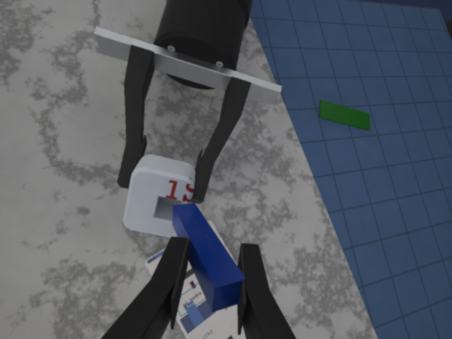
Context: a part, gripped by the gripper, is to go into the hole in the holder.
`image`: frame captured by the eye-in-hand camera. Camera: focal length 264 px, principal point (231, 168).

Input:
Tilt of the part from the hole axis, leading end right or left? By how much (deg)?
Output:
Left, 19.3°
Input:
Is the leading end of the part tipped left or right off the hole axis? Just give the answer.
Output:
Left
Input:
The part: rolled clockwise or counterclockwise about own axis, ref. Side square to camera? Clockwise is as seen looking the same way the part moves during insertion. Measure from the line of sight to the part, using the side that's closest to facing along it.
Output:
Clockwise
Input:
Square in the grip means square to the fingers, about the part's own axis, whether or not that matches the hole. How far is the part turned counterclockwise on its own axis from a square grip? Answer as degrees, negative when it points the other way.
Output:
0.4
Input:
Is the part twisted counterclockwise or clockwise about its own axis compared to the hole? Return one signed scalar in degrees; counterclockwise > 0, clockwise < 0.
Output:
10.7
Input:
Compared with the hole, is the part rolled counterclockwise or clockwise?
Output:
Counterclockwise
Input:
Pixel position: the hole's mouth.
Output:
(168, 209)
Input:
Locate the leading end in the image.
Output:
(183, 213)
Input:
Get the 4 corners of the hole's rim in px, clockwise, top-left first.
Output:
(158, 196), (183, 201), (177, 222), (153, 217)
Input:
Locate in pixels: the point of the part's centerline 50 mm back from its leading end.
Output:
(215, 271)
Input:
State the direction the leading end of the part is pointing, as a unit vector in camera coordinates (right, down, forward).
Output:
[-0.43, -0.35, 0.83]
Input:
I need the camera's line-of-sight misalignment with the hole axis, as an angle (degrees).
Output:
31.5°
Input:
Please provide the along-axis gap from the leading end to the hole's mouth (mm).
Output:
3 mm
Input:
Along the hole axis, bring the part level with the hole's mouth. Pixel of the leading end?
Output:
(183, 211)
